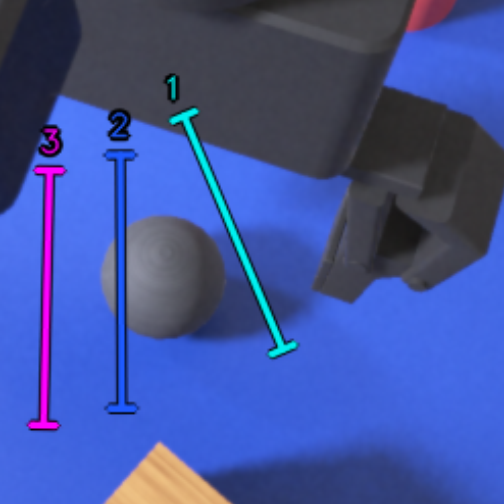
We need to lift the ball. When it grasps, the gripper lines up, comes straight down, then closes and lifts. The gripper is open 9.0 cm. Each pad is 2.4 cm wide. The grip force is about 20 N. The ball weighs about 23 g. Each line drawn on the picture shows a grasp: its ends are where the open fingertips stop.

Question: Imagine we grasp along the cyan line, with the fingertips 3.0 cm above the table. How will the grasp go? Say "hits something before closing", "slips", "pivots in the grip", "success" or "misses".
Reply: slips
